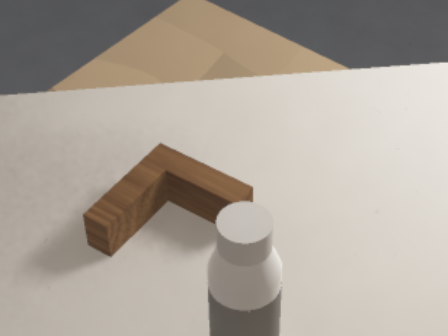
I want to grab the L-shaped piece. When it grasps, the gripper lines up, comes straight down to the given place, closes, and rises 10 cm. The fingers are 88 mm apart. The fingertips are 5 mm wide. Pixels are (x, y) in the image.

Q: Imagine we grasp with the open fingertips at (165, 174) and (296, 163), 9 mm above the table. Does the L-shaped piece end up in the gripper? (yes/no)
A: no
